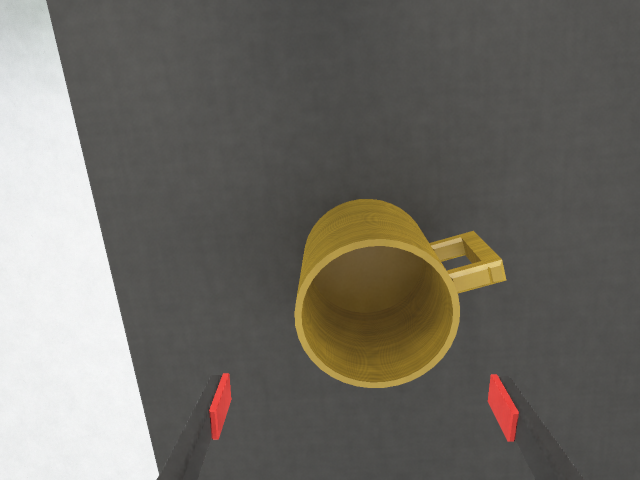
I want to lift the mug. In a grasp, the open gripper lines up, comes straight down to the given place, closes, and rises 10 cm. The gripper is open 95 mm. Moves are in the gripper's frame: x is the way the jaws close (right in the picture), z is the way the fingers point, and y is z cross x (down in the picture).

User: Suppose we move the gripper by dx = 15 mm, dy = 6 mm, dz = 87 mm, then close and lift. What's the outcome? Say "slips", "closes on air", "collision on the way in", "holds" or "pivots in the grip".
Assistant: holds
